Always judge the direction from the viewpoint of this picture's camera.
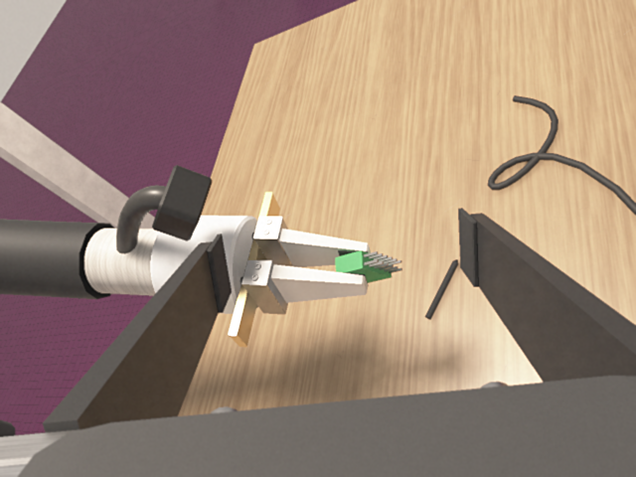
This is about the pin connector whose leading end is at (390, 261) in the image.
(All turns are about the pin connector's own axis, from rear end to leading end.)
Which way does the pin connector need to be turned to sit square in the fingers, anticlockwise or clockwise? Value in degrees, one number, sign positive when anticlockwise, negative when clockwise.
-15
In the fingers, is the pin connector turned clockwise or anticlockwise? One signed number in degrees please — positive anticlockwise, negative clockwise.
15
